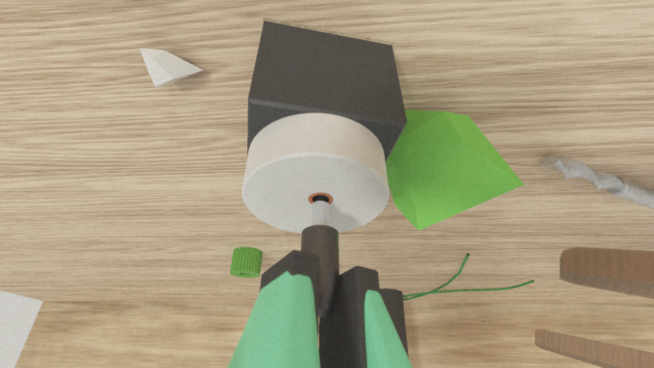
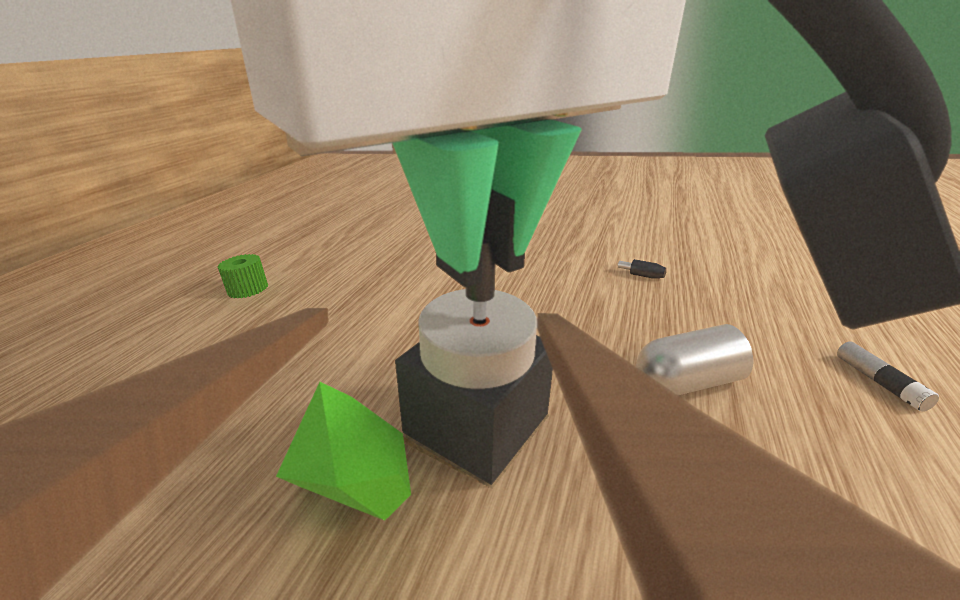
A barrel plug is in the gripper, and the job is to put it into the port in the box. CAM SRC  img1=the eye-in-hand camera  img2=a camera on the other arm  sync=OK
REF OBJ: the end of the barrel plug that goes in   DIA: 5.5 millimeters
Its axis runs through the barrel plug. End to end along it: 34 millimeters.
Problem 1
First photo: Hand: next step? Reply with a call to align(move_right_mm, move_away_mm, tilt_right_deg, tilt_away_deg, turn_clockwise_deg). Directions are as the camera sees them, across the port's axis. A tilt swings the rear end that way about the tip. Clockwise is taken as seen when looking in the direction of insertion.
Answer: align(0.0, 0.0, 0, 0, 0)
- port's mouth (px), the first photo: (320, 199)
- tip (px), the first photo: (320, 203)
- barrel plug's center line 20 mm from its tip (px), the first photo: (319, 261)
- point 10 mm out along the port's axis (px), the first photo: (320, 226)
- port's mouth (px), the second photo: (479, 320)
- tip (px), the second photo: (479, 317)
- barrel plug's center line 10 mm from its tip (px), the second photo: (479, 296)
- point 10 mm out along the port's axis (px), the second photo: (479, 299)
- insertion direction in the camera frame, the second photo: [-0.01, 0.85, 0.52]
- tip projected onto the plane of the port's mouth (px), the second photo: (479, 320)
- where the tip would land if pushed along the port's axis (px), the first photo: (320, 199)
